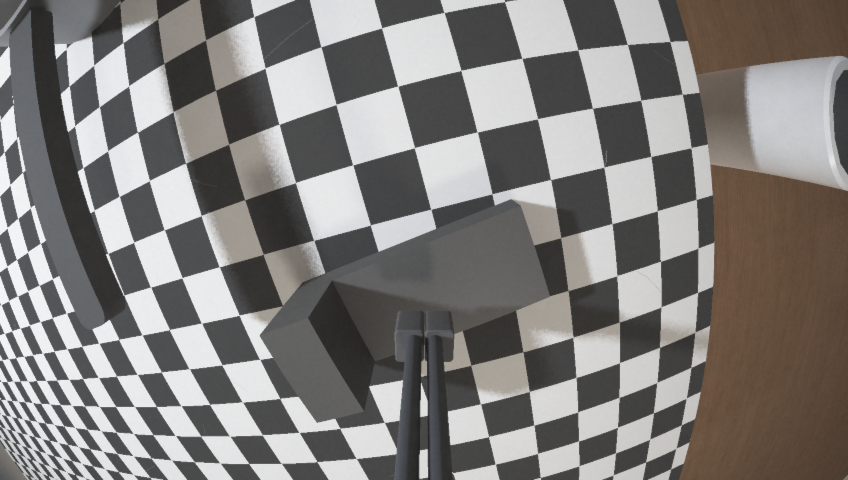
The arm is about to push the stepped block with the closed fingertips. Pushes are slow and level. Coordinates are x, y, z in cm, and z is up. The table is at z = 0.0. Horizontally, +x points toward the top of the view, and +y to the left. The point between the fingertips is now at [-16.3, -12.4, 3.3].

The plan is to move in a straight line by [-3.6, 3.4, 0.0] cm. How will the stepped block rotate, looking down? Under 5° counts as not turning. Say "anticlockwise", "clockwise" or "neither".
clockwise

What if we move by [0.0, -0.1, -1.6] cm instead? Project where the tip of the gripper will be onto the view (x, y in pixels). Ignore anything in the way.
[425, 306]

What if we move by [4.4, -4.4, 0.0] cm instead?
[557, 202]

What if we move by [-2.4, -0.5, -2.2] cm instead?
[435, 350]
